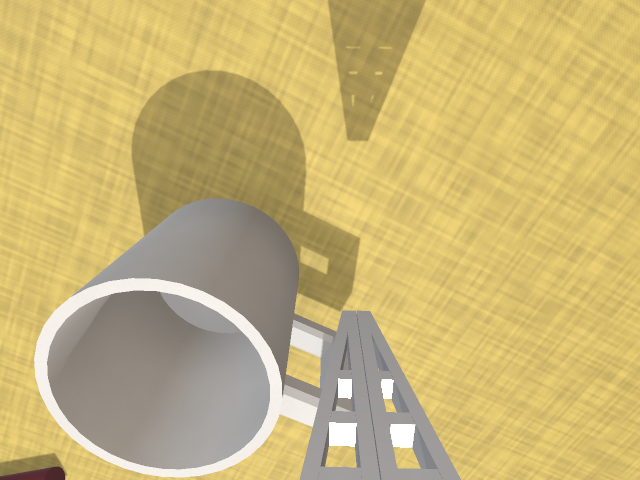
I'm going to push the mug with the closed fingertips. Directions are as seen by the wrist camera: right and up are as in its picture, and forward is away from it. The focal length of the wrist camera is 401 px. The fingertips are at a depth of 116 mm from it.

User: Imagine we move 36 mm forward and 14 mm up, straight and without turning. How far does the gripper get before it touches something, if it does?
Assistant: All the way

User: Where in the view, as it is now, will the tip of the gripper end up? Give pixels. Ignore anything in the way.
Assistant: (348, 262)

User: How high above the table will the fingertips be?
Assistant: 29 mm

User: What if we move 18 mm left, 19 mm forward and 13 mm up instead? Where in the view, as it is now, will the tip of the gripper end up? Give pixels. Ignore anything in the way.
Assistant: (298, 268)

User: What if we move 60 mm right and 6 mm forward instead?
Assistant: (550, 313)
